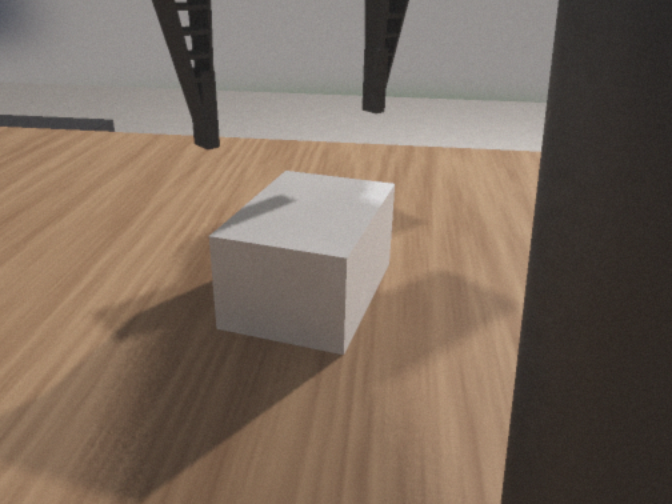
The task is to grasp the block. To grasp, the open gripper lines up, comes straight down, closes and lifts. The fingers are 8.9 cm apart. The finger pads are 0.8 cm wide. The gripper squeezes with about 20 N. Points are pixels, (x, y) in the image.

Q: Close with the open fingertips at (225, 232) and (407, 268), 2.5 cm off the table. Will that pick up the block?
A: Yes.
